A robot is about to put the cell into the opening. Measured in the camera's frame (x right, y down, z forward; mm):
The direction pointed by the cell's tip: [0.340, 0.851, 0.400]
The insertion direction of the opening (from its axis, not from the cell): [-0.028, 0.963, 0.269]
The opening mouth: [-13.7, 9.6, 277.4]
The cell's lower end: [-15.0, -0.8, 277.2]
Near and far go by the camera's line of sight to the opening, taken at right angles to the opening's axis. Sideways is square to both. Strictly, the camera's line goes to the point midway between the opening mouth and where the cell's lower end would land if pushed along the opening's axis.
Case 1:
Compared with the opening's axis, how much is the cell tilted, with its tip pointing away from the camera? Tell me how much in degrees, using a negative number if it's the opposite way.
9
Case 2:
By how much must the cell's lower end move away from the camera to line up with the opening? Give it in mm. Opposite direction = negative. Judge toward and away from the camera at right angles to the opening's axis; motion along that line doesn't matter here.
-3
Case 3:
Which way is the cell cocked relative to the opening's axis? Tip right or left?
right
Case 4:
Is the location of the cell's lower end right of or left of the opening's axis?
left
